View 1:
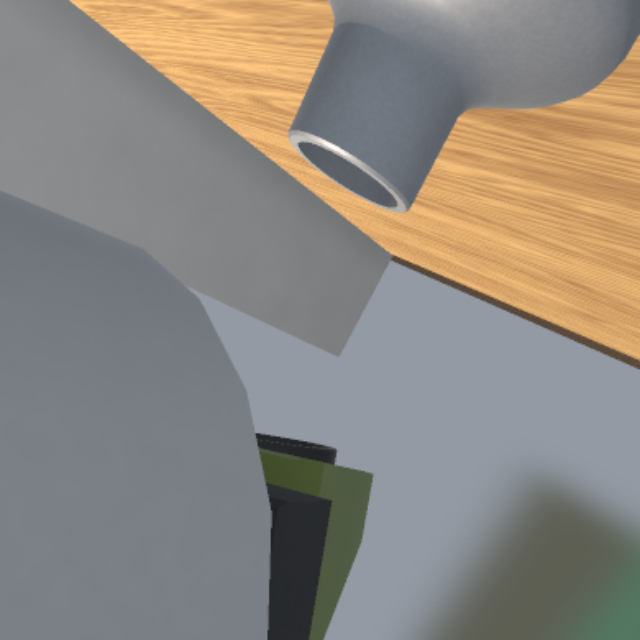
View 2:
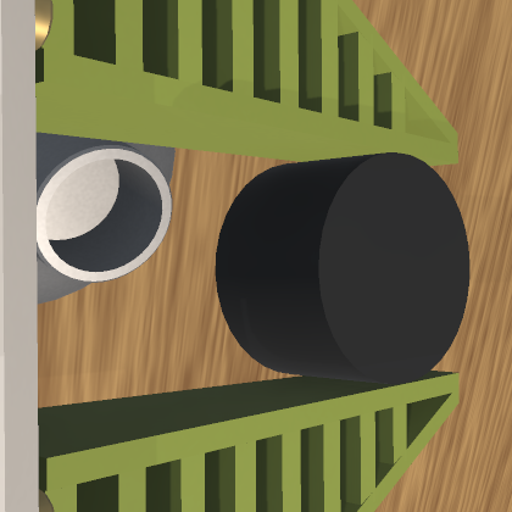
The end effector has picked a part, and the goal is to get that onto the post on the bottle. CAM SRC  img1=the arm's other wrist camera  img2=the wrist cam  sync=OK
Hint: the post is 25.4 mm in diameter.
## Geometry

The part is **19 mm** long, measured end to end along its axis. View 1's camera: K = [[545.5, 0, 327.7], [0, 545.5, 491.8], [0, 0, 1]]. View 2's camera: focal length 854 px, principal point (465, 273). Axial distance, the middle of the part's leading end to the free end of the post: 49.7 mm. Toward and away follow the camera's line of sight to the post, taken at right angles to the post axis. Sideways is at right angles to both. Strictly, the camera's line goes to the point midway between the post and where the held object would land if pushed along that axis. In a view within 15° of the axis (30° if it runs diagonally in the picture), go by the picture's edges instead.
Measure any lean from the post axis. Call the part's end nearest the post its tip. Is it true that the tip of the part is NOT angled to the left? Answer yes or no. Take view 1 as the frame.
no
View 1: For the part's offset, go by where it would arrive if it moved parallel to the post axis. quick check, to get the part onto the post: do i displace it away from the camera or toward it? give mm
away from the camera, 5.4 mm
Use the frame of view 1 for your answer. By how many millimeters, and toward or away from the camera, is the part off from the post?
5.4 mm toward the camera.
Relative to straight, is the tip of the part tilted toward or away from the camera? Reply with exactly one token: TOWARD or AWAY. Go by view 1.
AWAY
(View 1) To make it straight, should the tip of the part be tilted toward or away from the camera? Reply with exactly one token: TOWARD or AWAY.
TOWARD
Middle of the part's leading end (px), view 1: (266, 437)
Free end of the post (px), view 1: (348, 176)
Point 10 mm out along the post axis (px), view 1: (322, 229)
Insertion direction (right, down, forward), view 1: [0.47, -0.83, -0.28]
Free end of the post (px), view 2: (106, 216)
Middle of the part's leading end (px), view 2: (300, 268)
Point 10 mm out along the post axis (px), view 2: (135, 236)
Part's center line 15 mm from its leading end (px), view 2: (381, 268)
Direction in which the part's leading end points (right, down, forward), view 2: [-0.81, 0.00, 0.59]
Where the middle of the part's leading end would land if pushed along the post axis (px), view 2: (125, 163)
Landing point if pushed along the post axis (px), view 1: (390, 195)
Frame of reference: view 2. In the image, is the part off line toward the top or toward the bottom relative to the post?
Toward the top
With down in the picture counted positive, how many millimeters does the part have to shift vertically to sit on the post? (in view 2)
9.4 mm
